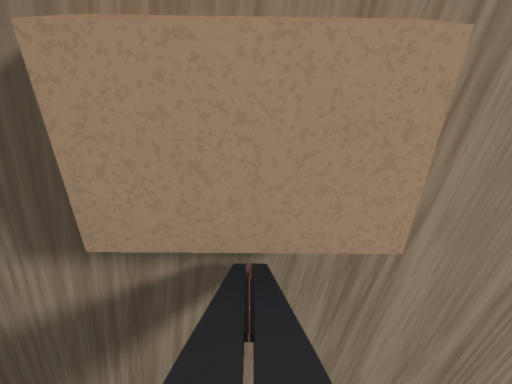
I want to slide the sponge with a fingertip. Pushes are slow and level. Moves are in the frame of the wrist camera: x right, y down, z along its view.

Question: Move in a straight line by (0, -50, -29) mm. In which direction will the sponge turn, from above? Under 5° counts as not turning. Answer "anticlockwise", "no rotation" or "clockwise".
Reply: no rotation

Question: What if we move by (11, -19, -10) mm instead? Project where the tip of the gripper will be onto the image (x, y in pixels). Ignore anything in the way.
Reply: (279, 221)

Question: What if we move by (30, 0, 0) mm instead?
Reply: (328, 268)
